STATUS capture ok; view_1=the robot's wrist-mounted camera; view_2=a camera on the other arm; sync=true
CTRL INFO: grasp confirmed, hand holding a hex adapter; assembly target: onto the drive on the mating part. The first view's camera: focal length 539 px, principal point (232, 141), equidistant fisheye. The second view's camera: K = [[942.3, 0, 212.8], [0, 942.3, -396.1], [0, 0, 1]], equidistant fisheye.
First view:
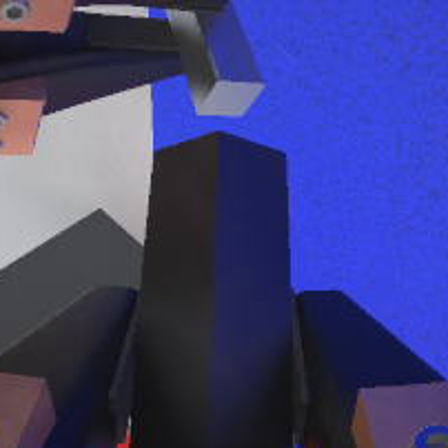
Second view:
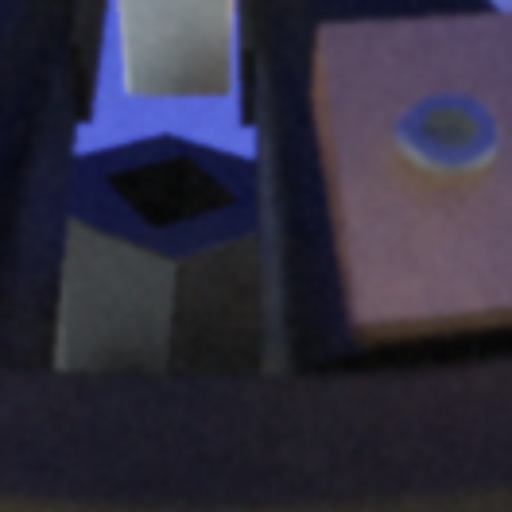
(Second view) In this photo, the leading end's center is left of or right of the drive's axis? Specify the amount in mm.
left, 1.3 mm

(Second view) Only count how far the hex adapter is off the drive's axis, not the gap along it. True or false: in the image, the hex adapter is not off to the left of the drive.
False

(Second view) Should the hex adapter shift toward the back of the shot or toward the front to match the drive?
Toward the back

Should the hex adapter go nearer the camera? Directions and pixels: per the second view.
No

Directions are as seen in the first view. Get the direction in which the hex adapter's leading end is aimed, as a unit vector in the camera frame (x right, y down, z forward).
[0.02, -0.84, 0.54]

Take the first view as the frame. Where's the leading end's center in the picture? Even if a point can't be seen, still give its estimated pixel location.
(220, 169)

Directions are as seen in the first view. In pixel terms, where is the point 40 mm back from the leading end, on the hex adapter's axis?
(212, 436)

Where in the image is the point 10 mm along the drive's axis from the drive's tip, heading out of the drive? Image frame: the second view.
(181, 128)

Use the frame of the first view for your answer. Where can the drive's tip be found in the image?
(230, 99)

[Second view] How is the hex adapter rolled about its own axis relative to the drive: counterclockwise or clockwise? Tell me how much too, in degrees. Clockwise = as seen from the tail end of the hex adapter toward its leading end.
clockwise, 34°

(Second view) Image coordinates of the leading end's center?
(170, 189)

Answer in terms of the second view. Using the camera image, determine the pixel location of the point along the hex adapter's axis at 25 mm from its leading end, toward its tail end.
(157, 357)

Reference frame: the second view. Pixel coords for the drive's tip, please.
(179, 60)

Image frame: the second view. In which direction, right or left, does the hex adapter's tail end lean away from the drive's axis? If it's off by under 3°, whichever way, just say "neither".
left

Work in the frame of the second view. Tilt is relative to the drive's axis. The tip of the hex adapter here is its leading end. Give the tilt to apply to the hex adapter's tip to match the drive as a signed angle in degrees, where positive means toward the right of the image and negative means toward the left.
-5°

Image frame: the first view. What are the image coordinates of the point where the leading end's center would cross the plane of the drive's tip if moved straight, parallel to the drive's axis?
(199, 101)

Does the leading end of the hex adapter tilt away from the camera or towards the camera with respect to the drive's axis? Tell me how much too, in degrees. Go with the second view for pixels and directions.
away, 17°

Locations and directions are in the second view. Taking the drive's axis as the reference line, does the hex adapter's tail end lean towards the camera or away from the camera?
towards

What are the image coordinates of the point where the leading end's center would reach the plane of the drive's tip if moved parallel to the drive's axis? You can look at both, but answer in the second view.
(166, 102)

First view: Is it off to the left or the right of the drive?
left

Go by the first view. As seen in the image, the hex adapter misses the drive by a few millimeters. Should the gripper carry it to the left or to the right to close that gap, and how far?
To the right, 5.1 mm
